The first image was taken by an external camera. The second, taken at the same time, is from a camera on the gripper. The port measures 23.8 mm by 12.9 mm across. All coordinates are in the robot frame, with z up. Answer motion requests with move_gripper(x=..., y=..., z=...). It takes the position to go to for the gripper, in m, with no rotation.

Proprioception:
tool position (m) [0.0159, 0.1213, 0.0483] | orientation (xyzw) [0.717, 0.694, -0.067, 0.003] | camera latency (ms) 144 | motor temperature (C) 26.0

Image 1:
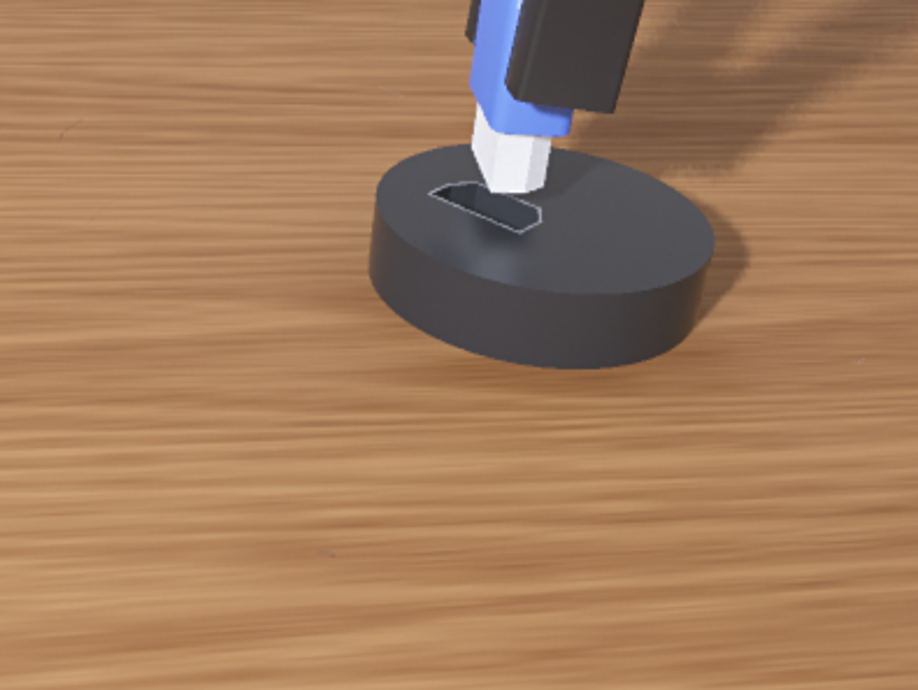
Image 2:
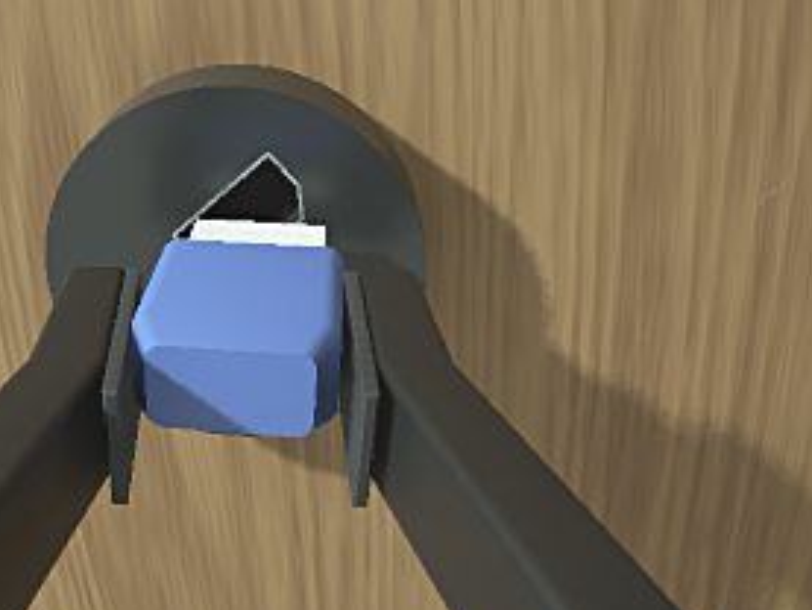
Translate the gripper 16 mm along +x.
move_gripper(x=0.0319, y=0.1213, z=0.0483)
